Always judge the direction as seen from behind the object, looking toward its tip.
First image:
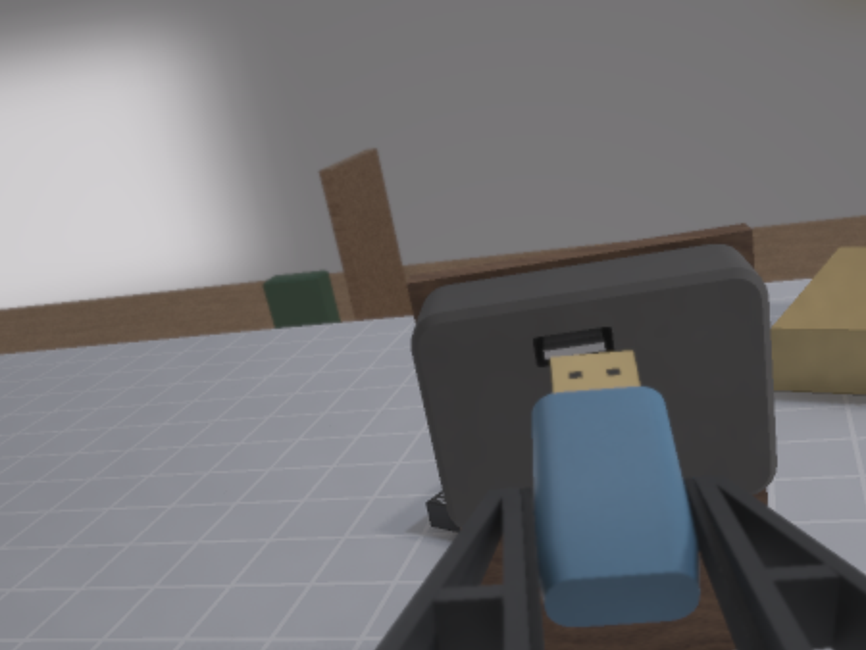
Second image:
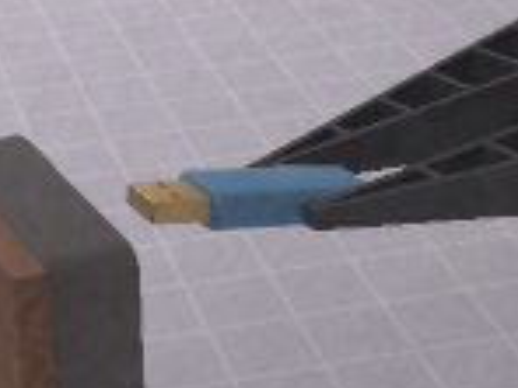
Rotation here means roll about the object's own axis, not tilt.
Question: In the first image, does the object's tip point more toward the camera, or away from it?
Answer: away
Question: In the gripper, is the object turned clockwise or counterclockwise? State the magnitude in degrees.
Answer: counterclockwise, 2 degrees
